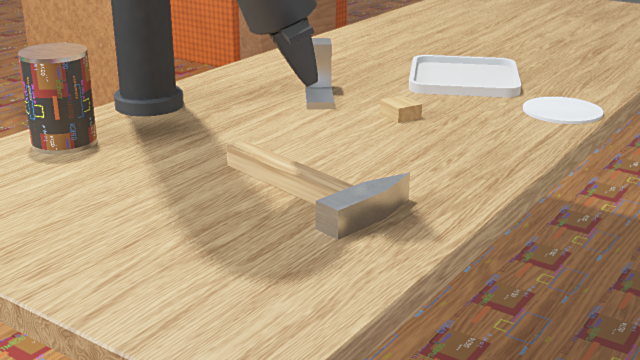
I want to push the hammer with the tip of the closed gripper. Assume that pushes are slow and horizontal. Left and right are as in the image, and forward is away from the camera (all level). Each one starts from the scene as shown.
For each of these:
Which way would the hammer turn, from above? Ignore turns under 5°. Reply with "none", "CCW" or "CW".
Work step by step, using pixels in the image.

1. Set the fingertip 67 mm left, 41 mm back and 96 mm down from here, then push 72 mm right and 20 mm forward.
Center of mass: [354, 202]
Path: [243, 189] to [316, 181]
Looking along the push, its line passes 64 mm left of the center of mass.
Pushing on the left turns it clockwise.
Answer: CW

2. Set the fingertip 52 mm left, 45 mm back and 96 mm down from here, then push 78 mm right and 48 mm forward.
Center of mass: [354, 202]
Path: [258, 190] to [337, 172]
Looking along the push, its line passes 76 mm left of the center of mass.
Pushing on the left turns it clockwise.
Answer: CW

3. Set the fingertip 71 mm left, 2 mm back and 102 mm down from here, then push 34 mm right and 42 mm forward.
Center of mass: [354, 202]
Path: [243, 179] to [277, 164]
Looking along the push, its line passes 134 mm left of the center of mass.
Pushing on the left turns it clockwise.
Answer: CW

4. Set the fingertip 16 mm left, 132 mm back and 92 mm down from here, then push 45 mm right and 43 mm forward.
Center of mass: [354, 202]
Path: [292, 227] to [342, 206]
Looking along the push, its line passes 1 mm right of the center of mass.
That leaves almost no lever to turn it.
Answer: none

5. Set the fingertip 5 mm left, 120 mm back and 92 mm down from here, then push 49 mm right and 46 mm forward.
Center of mass: [354, 202]
Path: [305, 221] to [357, 199]
The line of the push goes through the center of mass.
That leaves almost no lever to turn it.
Answer: none
